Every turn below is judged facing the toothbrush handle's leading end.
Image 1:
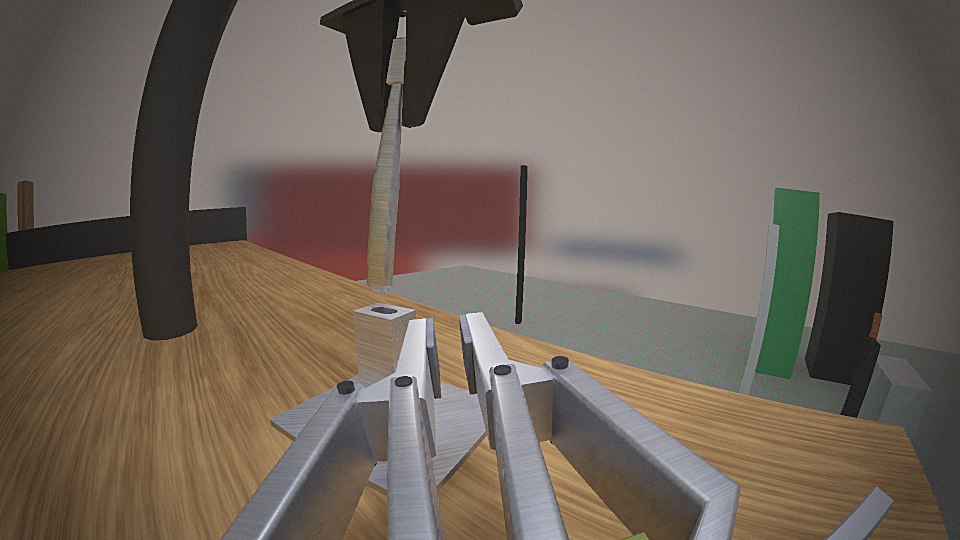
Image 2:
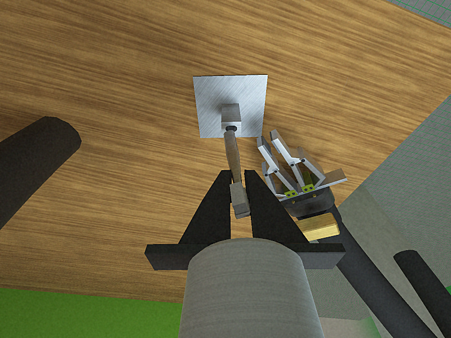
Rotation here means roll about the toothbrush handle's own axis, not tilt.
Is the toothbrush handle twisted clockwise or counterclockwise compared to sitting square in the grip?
Clockwise

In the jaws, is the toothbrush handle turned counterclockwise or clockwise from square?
Clockwise
